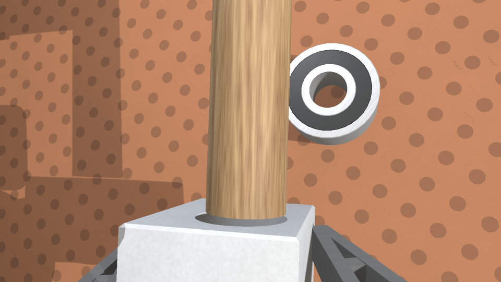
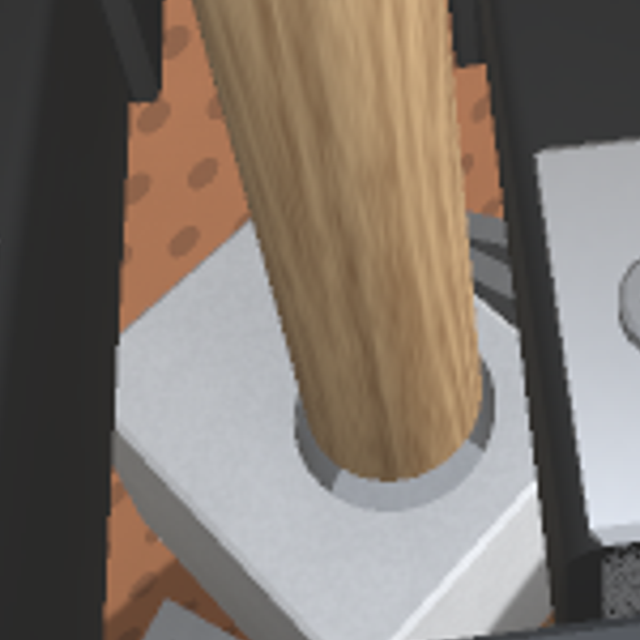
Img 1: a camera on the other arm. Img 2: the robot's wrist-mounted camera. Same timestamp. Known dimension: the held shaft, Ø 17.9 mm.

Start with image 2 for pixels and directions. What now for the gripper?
Shift the held shaft 1.1 mm nearer to the camera. Then push it straight in.
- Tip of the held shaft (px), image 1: (245, 211)
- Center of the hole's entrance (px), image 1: (241, 217)
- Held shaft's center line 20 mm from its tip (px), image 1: (248, 122)
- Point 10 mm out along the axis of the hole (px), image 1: (242, 172)
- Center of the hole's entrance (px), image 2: (394, 408)
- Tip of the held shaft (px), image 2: (393, 391)
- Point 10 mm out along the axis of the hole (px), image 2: (385, 363)
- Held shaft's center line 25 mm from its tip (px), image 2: (371, 269)
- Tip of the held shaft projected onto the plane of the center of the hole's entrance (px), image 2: (394, 396)
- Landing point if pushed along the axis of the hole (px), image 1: (245, 216)
